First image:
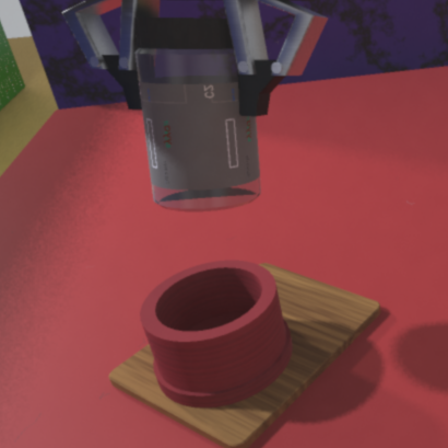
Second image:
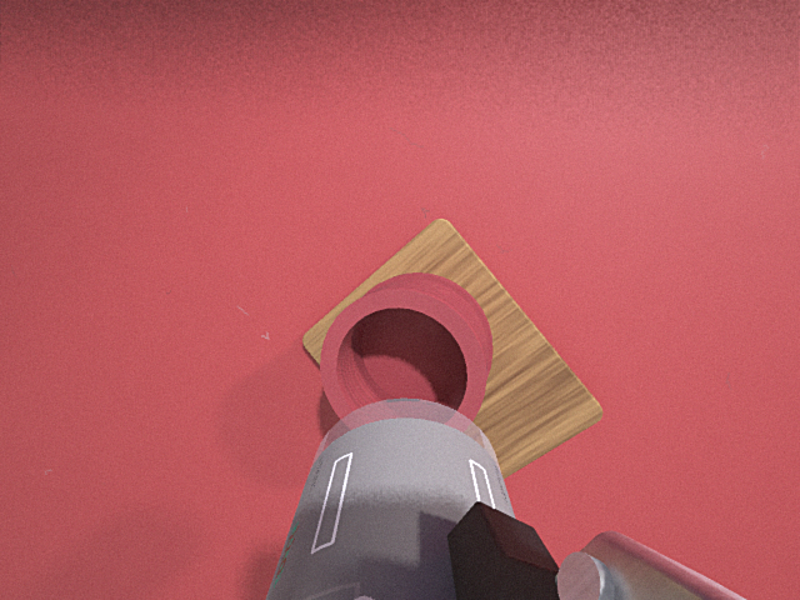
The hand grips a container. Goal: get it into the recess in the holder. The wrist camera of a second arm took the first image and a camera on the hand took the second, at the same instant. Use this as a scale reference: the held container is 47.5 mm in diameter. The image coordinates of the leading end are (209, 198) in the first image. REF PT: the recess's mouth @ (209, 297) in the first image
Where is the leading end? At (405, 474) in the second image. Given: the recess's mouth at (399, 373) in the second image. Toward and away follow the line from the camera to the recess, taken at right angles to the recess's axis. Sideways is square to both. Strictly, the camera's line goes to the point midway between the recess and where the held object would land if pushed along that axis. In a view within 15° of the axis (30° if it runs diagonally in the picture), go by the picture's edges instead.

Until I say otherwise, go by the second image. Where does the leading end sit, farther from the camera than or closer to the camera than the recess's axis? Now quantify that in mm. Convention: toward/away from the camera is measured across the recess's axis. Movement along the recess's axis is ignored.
3.9 mm farther
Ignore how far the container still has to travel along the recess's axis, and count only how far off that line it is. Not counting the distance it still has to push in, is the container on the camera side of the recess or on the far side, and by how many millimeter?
On the far side, 3.9 mm.
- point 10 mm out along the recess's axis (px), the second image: (393, 383)
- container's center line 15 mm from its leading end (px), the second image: (404, 522)
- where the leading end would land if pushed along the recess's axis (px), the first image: (229, 278)
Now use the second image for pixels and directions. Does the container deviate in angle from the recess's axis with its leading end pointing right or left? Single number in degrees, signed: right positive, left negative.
-14
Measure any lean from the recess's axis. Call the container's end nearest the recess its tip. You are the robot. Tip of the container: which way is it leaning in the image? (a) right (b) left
b
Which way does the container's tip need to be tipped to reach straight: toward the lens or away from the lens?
Away from the lens, by 2°.
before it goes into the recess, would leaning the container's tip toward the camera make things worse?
yes
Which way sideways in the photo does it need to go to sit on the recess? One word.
left
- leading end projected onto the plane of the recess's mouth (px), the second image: (432, 401)
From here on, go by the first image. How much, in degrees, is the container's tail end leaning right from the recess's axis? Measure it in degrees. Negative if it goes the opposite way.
8
